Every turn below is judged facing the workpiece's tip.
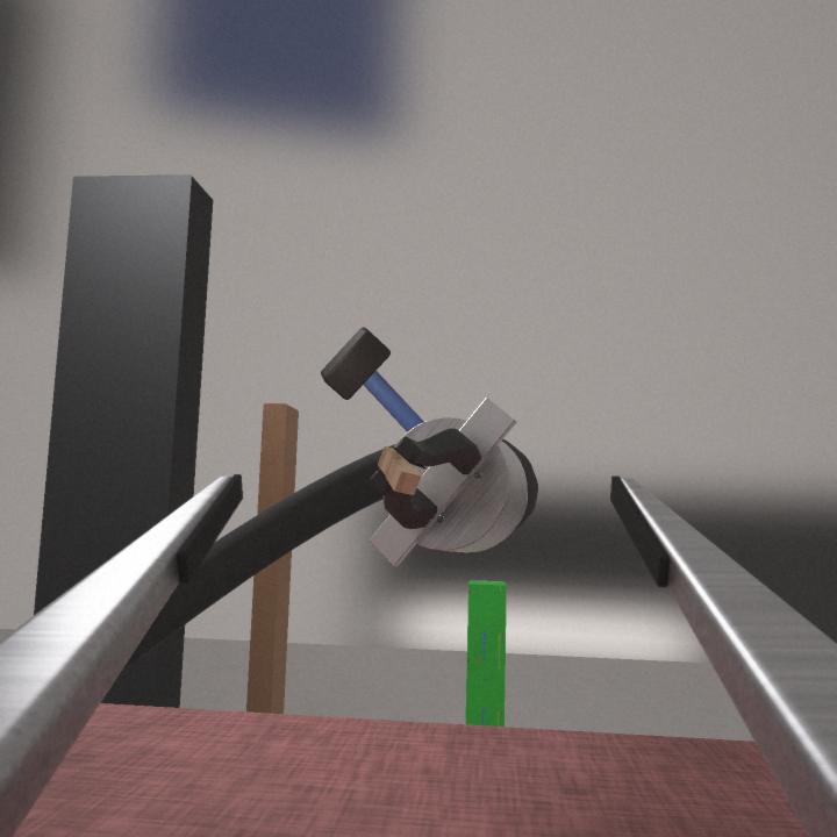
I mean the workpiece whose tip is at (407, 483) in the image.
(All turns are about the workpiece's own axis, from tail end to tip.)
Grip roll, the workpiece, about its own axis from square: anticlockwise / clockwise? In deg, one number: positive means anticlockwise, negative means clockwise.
20
